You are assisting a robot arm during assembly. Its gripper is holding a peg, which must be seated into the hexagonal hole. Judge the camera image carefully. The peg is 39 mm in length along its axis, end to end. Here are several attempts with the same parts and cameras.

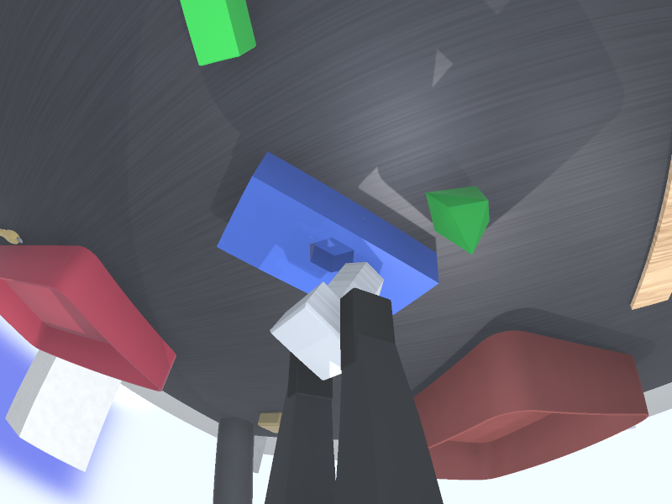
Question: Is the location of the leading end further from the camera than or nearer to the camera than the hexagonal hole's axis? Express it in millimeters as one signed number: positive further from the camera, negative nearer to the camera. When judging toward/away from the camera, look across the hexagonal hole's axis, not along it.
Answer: 7.1
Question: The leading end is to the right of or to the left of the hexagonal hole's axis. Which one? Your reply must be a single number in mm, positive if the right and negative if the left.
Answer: 13.6
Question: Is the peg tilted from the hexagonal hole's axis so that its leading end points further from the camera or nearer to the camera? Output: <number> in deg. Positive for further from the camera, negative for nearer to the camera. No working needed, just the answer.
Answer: 8
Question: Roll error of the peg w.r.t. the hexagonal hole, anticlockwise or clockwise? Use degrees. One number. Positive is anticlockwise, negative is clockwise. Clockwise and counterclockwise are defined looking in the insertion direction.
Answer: -3
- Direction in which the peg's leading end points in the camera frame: [0.45, -0.51, 0.73]

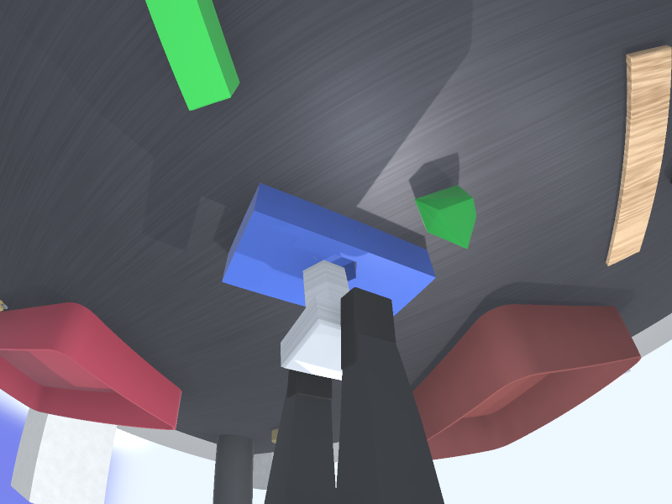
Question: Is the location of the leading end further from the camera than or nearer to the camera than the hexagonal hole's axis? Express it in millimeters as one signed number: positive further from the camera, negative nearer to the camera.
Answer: -0.5
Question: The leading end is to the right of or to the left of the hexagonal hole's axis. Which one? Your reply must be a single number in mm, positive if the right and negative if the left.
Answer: -5.0
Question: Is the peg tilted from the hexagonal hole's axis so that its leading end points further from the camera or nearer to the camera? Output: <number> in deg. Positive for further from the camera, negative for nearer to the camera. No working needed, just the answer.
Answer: 7
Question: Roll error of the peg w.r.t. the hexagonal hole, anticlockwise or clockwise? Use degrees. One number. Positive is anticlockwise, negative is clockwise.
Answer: -2
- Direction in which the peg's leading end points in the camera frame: [-0.12, -0.61, 0.79]

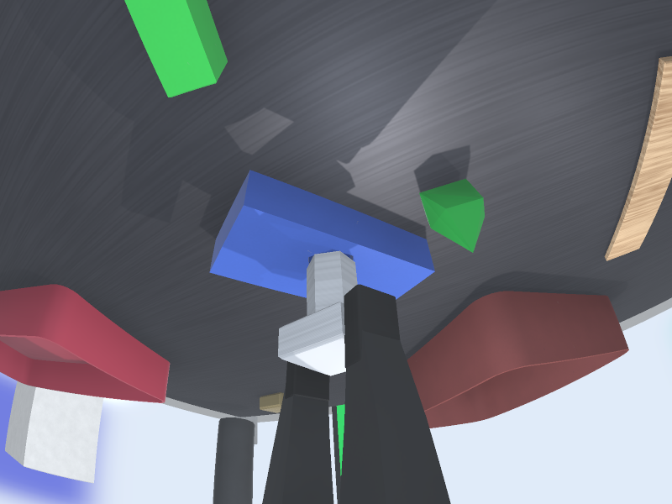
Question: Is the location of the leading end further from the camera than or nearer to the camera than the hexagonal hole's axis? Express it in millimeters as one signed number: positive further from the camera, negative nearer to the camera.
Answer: 0.0
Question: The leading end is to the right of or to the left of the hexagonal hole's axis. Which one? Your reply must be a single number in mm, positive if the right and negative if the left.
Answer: 0.0
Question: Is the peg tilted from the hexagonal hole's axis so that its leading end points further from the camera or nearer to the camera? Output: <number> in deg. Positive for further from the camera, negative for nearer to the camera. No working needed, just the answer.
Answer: 2
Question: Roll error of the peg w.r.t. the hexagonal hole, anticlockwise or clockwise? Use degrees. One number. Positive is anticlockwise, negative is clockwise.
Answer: -20
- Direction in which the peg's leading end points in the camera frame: [-0.05, -0.78, 0.62]

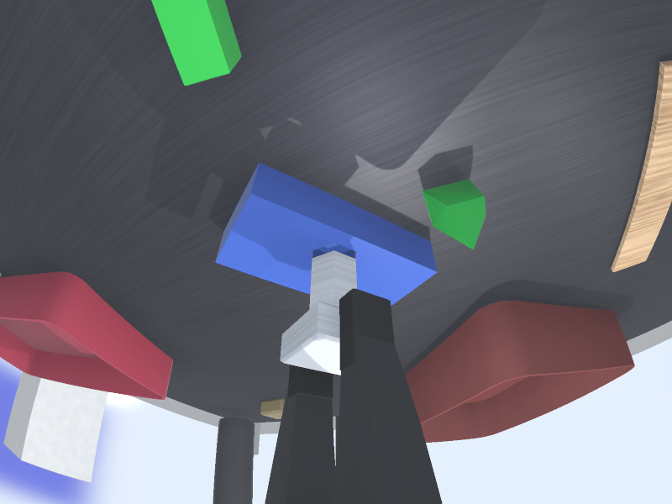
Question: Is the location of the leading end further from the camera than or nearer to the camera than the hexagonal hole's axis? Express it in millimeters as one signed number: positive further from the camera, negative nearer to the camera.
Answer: 0.0
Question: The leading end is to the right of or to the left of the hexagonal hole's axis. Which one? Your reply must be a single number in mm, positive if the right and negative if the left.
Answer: 0.0
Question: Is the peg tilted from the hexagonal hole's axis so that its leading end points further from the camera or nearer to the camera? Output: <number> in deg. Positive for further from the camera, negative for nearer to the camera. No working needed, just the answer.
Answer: 0
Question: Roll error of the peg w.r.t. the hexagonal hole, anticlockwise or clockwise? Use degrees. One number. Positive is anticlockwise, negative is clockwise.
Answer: 0
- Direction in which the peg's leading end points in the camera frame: [0.00, -0.77, 0.64]

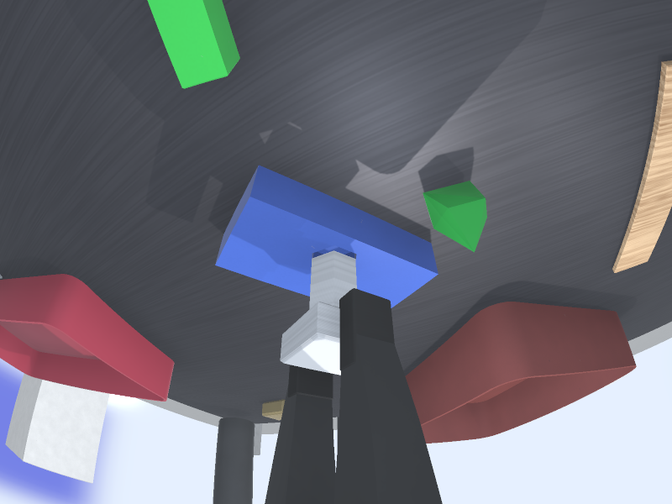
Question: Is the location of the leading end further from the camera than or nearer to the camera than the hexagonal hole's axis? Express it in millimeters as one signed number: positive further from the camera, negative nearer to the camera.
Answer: -0.1
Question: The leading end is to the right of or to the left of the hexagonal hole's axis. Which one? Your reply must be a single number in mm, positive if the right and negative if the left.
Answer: -0.2
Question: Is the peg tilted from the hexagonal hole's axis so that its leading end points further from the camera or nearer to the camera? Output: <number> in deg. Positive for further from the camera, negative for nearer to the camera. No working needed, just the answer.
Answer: 0
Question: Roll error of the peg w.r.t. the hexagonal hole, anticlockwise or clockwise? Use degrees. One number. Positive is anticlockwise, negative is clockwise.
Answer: 0
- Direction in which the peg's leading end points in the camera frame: [0.00, -0.77, 0.64]

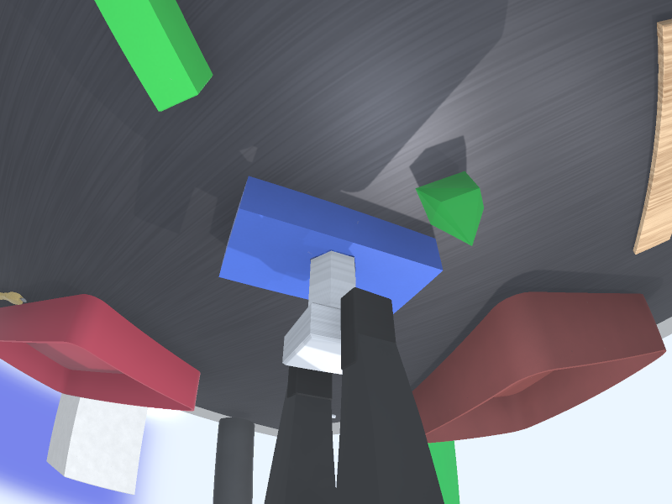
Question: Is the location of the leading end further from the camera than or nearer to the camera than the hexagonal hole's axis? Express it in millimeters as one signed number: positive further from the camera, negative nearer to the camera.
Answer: -0.1
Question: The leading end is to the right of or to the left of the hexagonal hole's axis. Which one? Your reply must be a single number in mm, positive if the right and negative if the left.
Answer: 0.1
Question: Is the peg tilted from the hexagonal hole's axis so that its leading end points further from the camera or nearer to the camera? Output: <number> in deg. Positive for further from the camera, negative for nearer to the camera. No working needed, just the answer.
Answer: 0
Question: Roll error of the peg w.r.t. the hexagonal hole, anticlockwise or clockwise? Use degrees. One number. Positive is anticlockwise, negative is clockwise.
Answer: -1
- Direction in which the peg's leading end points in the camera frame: [0.00, -0.77, 0.64]
